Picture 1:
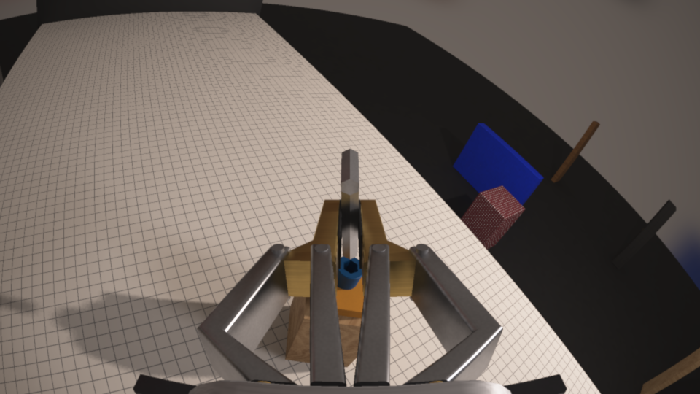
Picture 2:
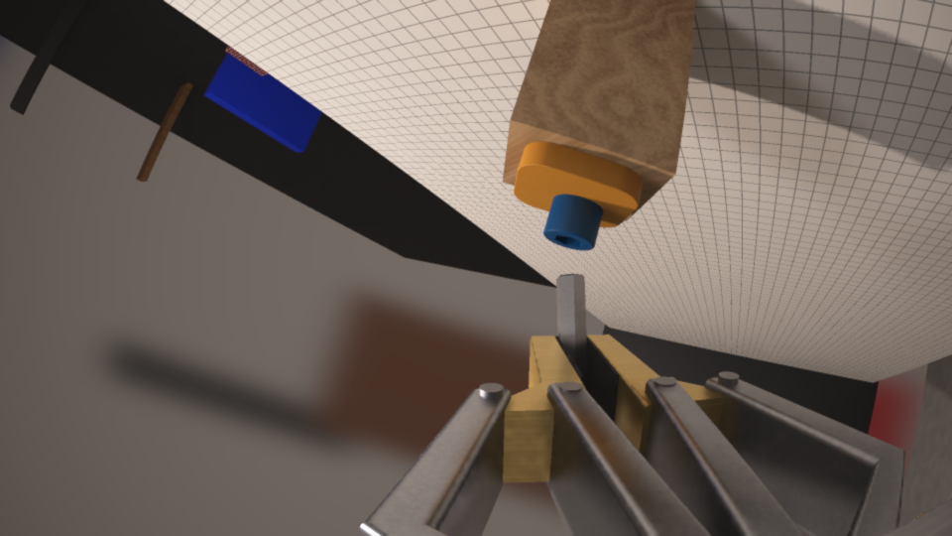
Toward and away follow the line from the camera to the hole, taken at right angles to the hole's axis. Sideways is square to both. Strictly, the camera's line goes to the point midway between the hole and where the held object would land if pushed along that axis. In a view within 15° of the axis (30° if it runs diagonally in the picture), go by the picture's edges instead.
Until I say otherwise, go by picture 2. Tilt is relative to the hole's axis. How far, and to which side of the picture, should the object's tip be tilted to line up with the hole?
17.5° to the right

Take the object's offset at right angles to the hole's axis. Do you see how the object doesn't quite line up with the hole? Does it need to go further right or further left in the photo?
It needs to go further left.

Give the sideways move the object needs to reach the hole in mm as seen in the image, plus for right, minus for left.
-3.2 mm

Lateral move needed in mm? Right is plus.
-3.2 mm

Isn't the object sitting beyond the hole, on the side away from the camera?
Yes

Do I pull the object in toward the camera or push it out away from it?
Pull it in toward the camera, 1.9 mm.
